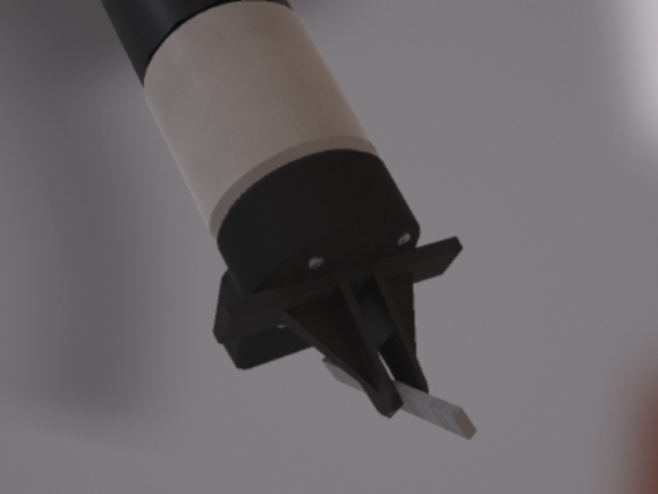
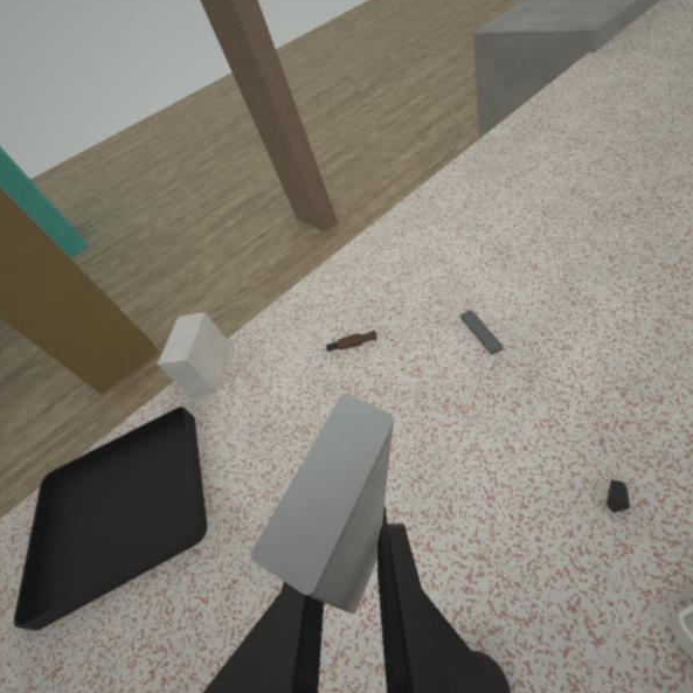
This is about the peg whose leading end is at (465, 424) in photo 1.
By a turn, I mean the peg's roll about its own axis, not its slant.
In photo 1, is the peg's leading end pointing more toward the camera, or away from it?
Toward
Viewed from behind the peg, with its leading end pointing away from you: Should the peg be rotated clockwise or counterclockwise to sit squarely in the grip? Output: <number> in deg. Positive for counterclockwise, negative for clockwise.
28
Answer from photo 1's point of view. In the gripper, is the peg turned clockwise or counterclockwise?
Counterclockwise
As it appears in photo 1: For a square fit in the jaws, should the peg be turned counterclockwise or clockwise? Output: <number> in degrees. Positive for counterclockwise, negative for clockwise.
-28
